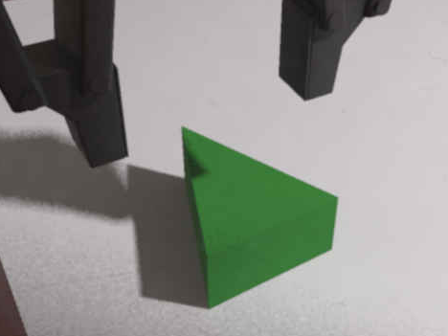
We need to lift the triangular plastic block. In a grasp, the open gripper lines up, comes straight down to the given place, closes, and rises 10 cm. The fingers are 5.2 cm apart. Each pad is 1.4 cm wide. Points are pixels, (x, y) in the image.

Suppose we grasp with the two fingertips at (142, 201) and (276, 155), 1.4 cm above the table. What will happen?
It's held firmly, and lifts cleanly.
